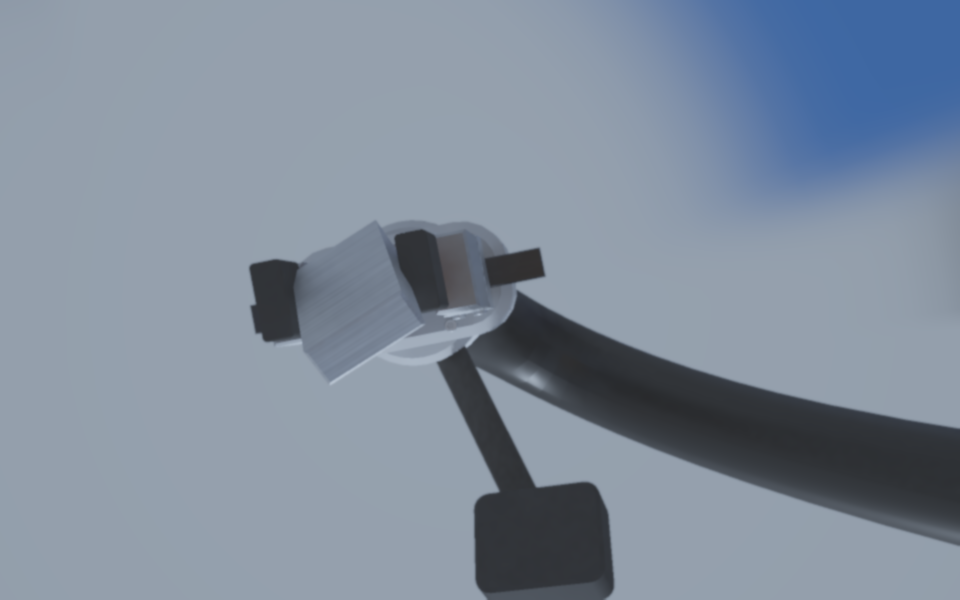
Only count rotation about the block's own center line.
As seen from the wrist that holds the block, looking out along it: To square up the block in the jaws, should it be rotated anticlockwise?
yes

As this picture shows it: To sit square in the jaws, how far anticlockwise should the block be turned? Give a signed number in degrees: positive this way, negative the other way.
-18
